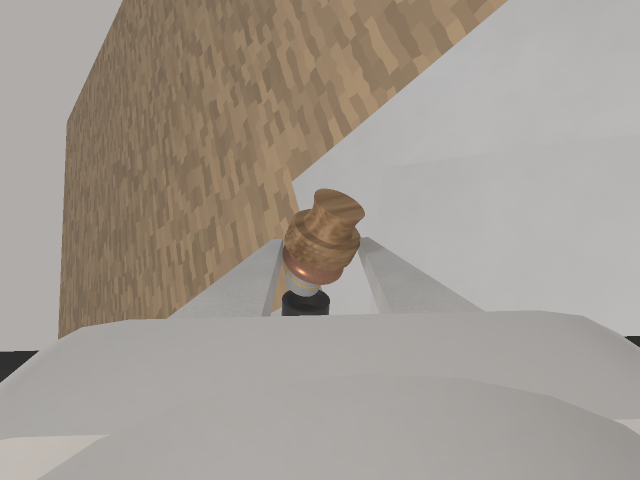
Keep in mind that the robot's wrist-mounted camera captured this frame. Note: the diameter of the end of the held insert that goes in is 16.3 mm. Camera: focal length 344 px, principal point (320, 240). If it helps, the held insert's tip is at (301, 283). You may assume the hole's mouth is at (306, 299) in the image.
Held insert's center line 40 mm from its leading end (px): (335, 213)
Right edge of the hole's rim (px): (325, 299)
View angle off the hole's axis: 58.9°
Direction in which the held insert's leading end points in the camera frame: [-0.36, 0.76, 0.53]
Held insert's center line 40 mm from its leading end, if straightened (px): (305, 199)
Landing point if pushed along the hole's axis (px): (300, 298)

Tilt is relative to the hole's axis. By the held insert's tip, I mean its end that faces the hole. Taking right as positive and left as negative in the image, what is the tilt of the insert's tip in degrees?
-17.4°

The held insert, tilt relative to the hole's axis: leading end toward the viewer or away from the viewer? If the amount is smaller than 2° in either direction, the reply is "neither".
Away

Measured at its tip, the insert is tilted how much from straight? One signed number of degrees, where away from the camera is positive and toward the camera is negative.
+13.6°

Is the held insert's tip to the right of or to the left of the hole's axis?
Left

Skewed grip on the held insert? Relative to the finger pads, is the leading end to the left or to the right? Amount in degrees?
Left, 21.5°
